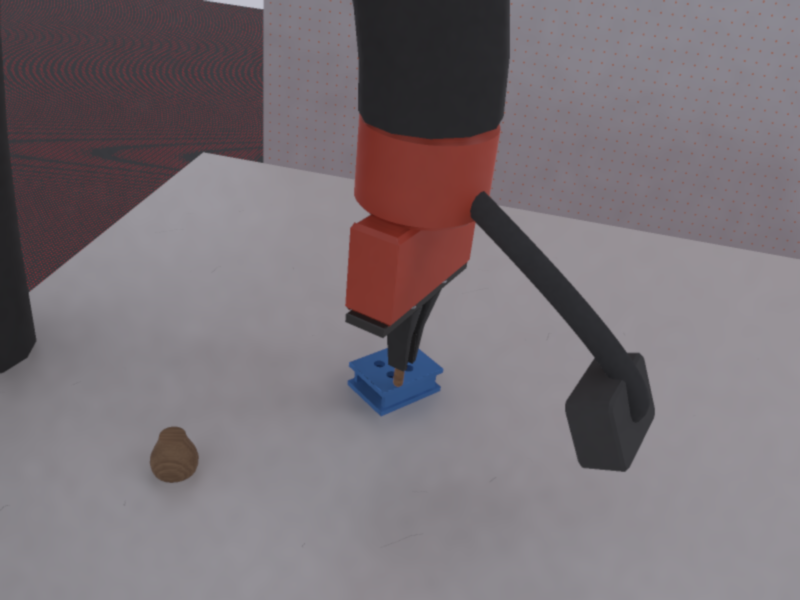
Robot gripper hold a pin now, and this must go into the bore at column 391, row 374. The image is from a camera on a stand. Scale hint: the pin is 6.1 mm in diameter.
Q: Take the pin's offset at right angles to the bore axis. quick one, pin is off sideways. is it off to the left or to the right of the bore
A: to the right

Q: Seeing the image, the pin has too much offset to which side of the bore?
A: The right

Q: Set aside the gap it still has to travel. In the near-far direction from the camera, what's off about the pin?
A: It's too near the camera.

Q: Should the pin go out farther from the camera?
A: Yes
